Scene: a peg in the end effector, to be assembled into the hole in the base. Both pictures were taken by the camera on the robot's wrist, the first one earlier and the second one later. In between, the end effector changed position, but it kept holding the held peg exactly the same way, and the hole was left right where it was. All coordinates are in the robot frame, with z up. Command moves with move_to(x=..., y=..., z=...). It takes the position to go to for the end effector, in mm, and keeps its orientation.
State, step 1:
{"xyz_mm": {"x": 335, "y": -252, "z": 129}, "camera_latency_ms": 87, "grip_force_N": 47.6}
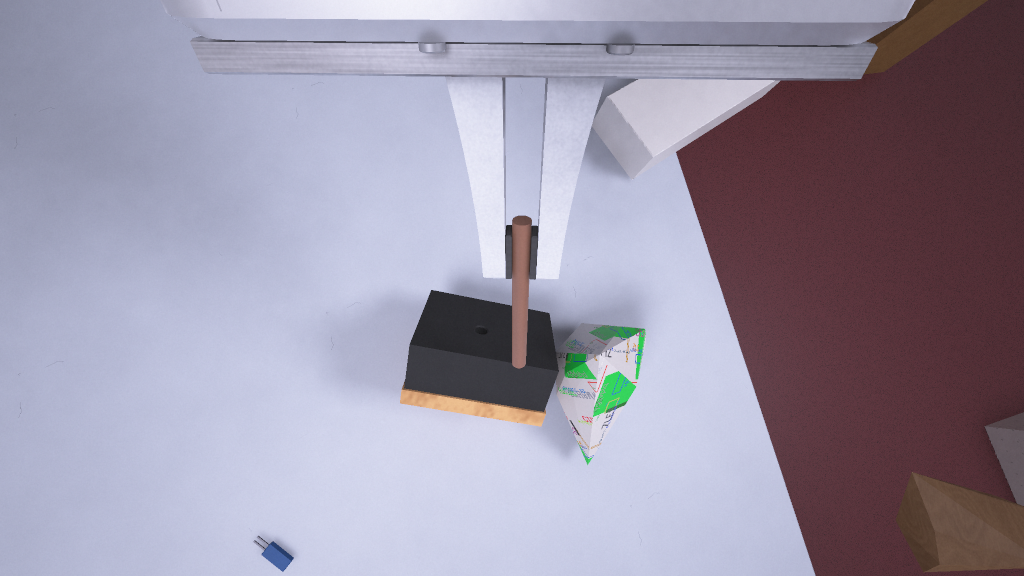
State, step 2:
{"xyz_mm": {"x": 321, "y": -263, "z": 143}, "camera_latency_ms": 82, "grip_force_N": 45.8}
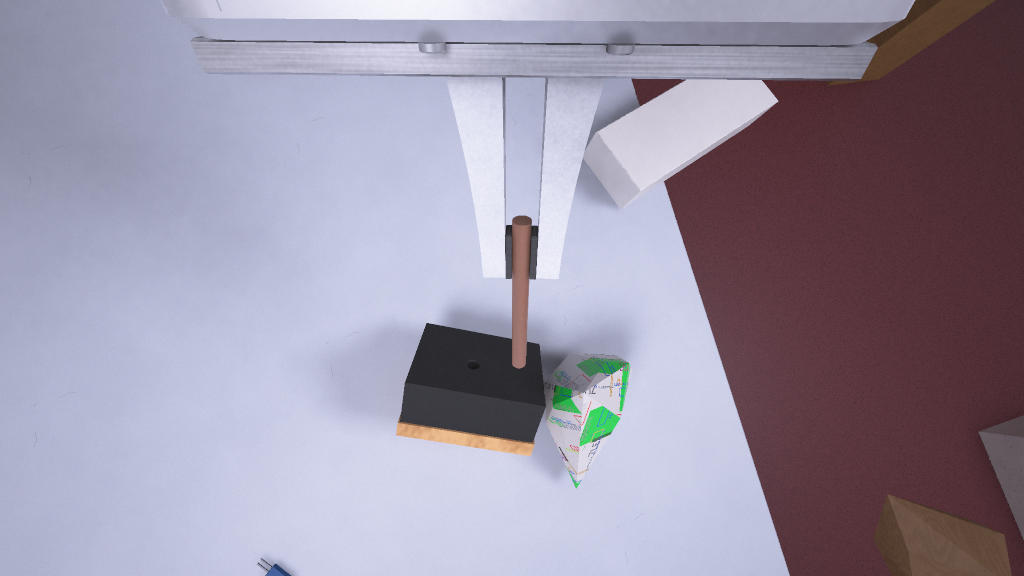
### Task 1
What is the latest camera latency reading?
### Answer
82 ms
